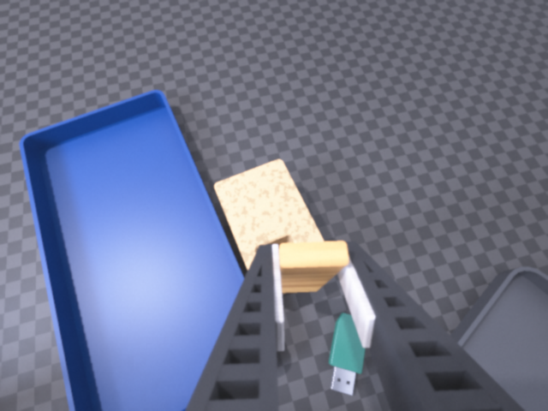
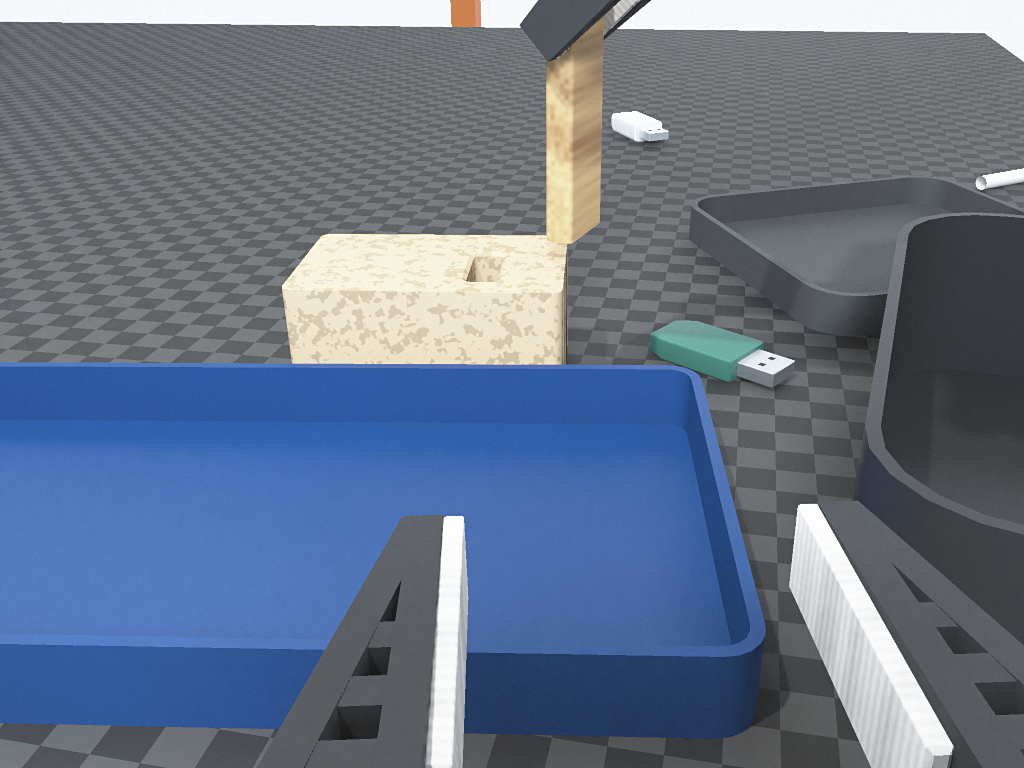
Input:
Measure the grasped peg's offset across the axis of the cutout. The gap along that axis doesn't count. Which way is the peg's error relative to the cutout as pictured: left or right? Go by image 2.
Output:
Right

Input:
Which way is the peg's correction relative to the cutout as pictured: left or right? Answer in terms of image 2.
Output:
Left

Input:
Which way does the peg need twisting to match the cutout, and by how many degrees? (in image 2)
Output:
Counterclockwise, 22°

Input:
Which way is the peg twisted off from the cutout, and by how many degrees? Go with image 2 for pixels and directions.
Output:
Clockwise, 22°
